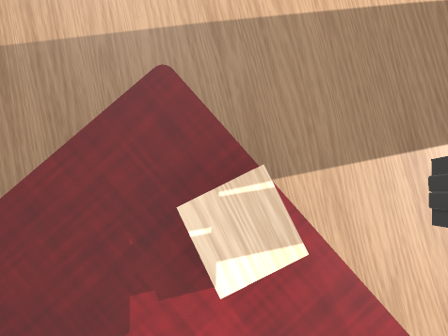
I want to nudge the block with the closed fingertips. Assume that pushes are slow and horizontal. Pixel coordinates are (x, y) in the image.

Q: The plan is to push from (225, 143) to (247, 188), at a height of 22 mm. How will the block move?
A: It slides, and turns clockwise by about 20° (seen from above).
